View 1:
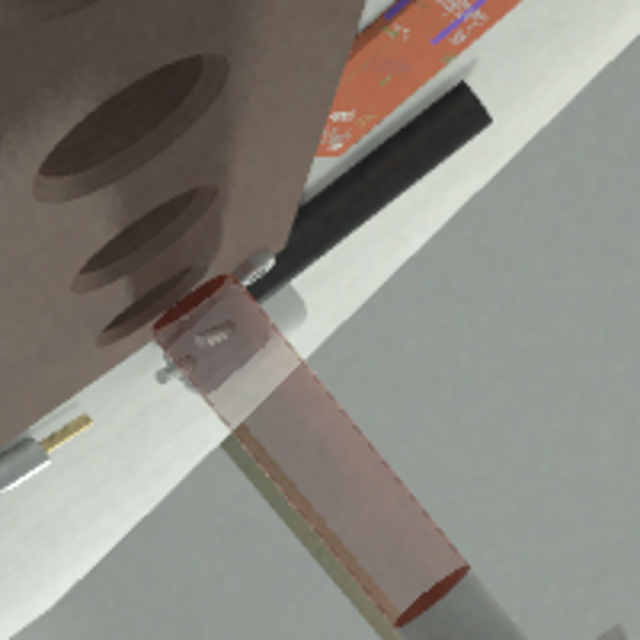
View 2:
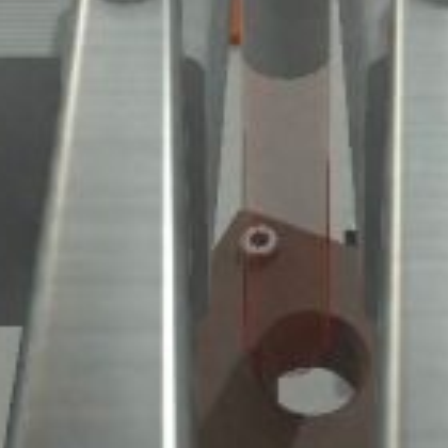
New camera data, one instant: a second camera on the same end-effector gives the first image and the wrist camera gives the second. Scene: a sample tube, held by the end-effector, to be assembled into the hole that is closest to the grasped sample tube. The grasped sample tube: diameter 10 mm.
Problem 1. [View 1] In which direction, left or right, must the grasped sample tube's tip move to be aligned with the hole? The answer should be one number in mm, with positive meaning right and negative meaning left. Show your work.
Tip at (190, 301), hole at (152, 305)
Gap along the axis ≈ 1.9 mm
Pushed straight in, it lands at (177, 286)
Its miss has a component of 31.1 px right
Scale that way ≈ 10.38 px/mm
Offset = 31.1 / 10.38 = 3.0 mm
=> -3.0
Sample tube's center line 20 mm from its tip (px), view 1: (320, 460)
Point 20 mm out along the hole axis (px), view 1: (284, 464)
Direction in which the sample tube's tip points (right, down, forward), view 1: [-0.61, -0.78, -0.15]
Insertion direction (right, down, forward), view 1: [-0.61, -0.78, -0.15]
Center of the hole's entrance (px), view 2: (311, 360)
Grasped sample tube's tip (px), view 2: (285, 343)
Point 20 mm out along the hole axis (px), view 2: (312, 210)
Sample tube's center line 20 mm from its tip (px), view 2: (285, 192)
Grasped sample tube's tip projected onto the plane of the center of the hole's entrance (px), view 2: (285, 357)
